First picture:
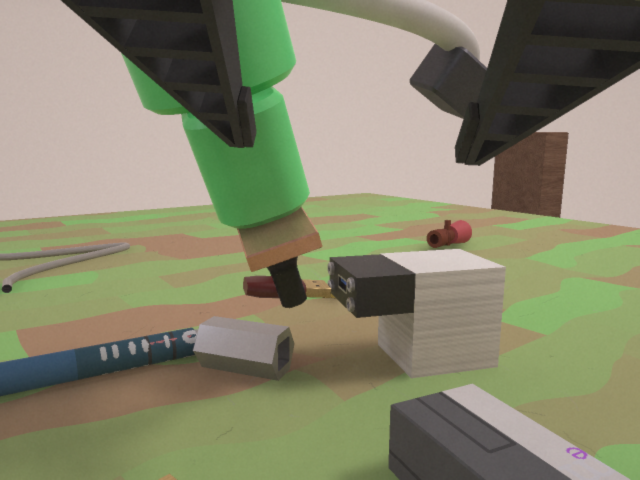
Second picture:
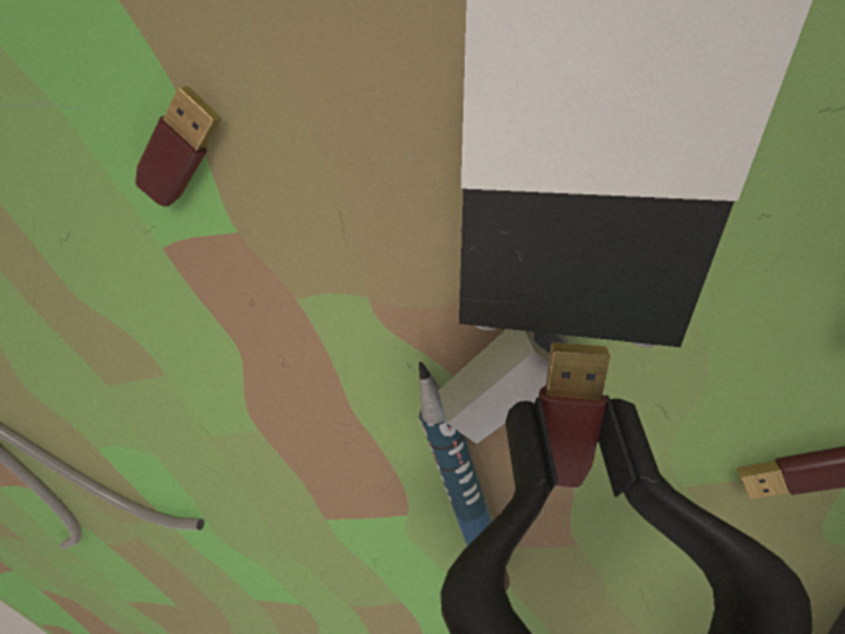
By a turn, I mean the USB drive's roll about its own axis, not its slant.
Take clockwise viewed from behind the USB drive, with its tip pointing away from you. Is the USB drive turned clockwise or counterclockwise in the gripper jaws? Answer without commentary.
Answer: counterclockwise

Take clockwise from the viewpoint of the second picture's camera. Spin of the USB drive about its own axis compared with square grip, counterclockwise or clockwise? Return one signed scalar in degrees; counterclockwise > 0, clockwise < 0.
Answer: -10

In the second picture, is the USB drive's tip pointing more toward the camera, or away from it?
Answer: toward

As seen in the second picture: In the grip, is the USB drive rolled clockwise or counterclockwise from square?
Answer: clockwise

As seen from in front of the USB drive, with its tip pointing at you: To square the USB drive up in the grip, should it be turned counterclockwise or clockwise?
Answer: counterclockwise
